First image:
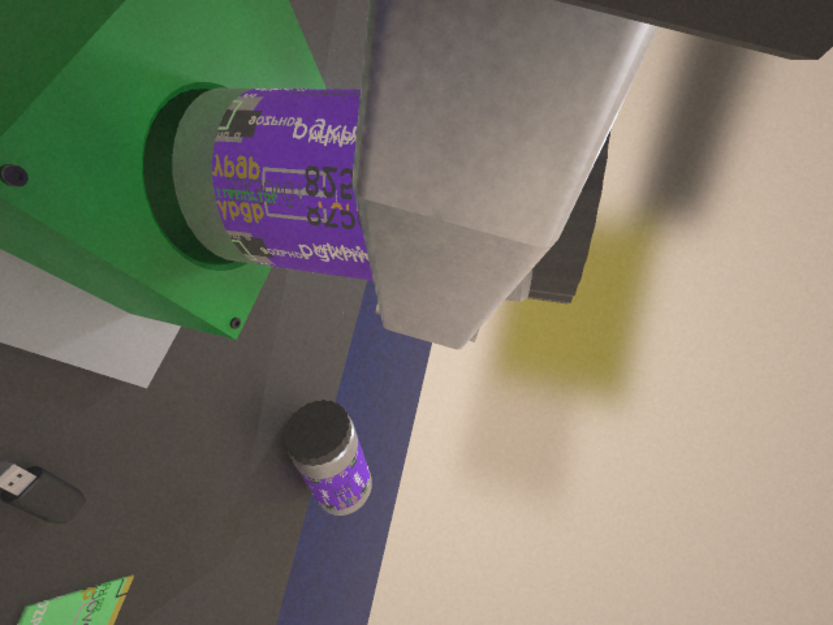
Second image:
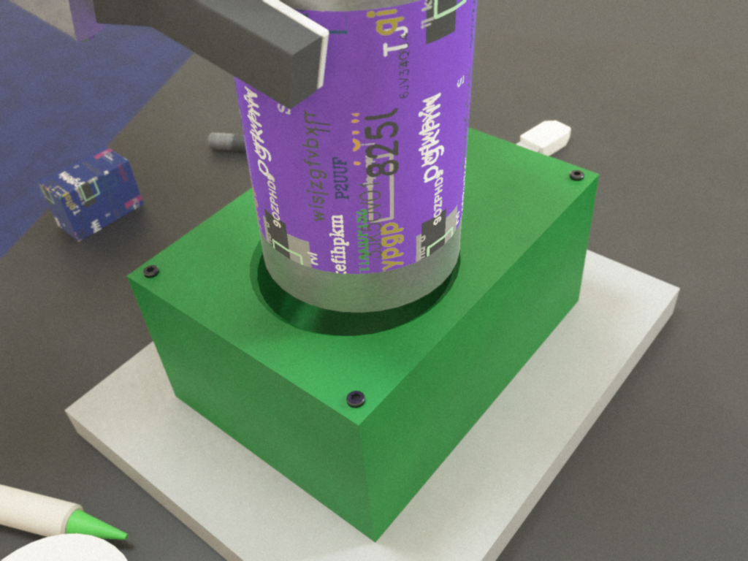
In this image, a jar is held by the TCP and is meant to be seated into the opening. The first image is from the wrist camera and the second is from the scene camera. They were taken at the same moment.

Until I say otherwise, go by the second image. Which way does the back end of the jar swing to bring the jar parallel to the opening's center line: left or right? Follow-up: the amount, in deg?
left, 3°
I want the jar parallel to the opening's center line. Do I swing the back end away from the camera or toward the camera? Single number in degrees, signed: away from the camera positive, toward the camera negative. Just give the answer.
-1
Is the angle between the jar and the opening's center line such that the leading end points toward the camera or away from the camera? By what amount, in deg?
toward, 1°
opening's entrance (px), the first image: [226, 183]
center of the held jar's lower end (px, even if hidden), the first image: [237, 180]
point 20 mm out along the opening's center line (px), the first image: [271, 188]
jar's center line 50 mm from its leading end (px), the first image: [359, 190]
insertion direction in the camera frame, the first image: [-0.94, -0.18, 0.29]
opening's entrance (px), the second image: [354, 257]
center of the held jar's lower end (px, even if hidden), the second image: [361, 247]
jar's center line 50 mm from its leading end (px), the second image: [354, 103]
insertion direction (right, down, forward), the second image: [0.07, 0.72, 0.69]
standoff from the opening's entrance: 3 mm
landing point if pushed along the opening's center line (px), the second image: [362, 254]
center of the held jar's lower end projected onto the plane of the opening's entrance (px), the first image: [231, 179]
